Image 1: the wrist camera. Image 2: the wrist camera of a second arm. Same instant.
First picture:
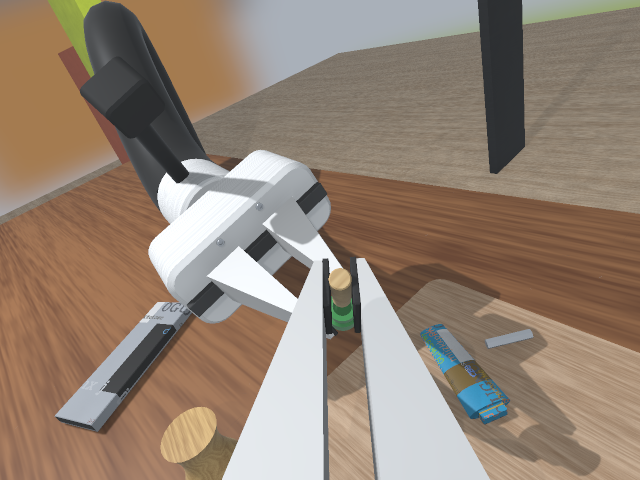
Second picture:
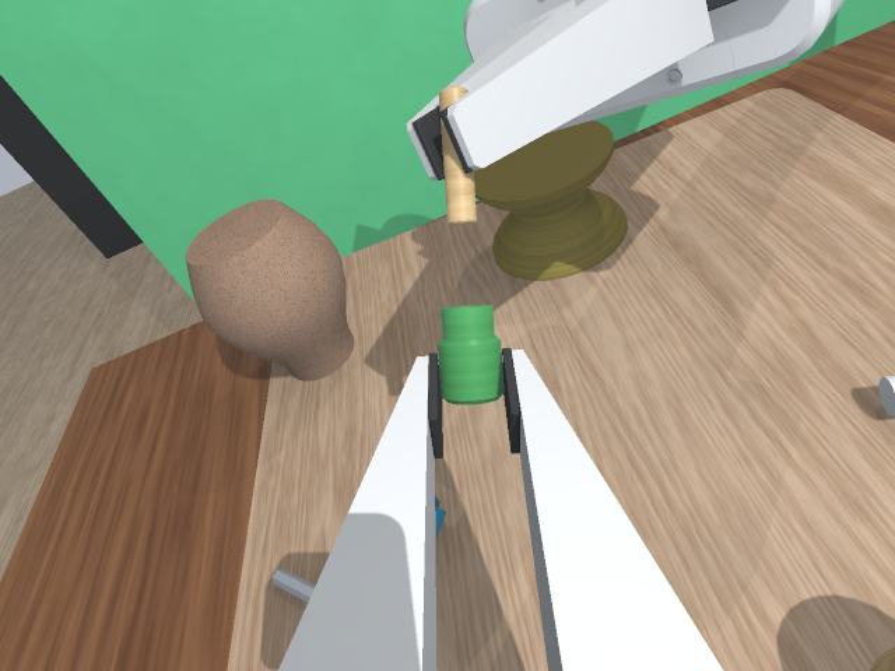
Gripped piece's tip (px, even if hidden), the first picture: (341, 298)
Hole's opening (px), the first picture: (342, 306)
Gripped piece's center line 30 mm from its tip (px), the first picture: (340, 280)
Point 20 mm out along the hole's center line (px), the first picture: (341, 297)
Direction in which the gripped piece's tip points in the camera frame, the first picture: [0.07, 0.33, 0.94]
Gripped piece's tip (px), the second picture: (462, 224)
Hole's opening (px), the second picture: (466, 306)
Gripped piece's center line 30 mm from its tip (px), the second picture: (454, 101)
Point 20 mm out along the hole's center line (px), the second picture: (461, 227)
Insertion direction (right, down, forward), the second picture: [0.07, 0.99, 0.09]
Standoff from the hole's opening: 20.9 mm
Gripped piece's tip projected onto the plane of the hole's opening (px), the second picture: (468, 306)
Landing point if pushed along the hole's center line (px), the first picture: (342, 307)
